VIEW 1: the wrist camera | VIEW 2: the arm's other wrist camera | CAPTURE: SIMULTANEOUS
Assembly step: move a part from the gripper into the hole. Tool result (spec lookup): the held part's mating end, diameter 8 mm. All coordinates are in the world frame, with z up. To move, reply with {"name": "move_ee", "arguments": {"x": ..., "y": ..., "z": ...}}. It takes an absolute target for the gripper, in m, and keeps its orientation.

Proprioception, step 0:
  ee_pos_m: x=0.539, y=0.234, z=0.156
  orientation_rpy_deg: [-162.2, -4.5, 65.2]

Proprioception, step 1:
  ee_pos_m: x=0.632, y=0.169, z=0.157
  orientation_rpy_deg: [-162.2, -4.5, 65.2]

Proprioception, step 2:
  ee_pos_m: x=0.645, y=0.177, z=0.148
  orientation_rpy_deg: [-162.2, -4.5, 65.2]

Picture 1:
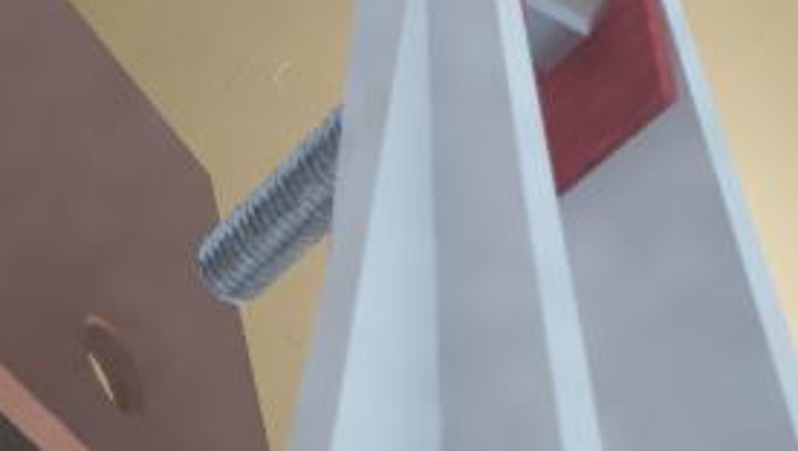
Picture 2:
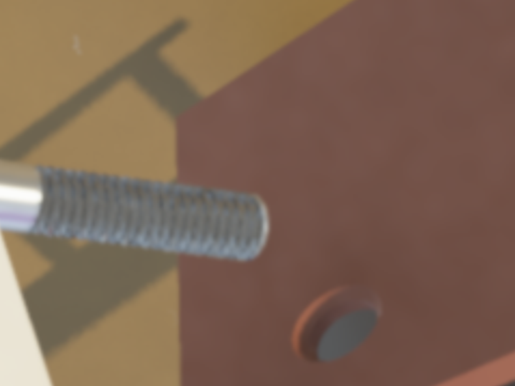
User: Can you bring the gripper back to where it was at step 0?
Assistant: {"name": "move_ee", "arguments": {"x": 0.539, "y": 0.234, "z": 0.156}}
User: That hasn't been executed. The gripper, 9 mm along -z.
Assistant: {"name": "move_ee", "arguments": {"x": 0.645, "y": 0.177, "z": 0.139}}
